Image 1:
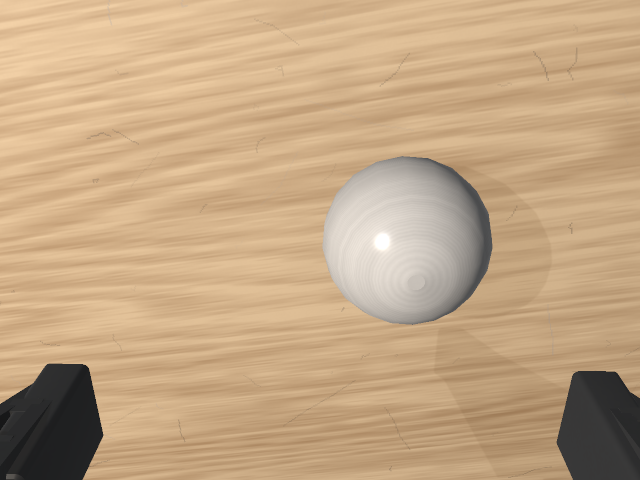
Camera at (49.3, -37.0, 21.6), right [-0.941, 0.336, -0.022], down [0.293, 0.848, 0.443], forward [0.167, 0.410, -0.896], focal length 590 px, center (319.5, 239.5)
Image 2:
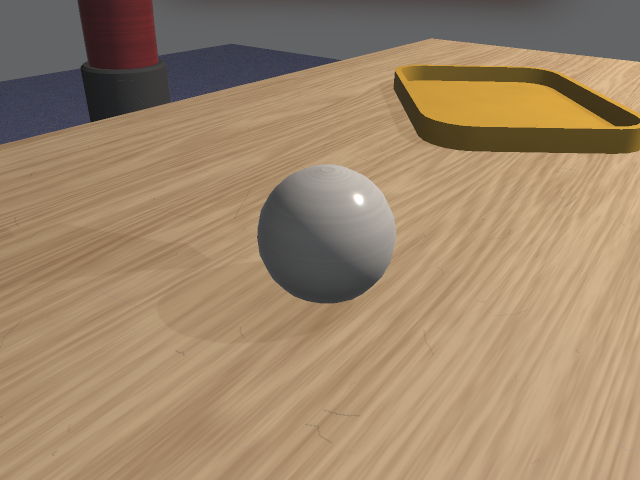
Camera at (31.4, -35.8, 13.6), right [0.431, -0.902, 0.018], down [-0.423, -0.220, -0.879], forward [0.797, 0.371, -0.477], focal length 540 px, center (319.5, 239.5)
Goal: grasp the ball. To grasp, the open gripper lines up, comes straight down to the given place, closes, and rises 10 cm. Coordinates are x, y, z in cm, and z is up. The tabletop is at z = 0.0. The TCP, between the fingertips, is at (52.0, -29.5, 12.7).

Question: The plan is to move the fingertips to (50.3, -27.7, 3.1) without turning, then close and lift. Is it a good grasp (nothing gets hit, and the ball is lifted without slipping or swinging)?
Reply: Yes

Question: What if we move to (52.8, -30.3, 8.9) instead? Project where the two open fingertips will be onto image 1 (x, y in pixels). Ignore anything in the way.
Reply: (107, 284) and (472, 288)

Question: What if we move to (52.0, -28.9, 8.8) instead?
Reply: (161, 316) and (515, 320)
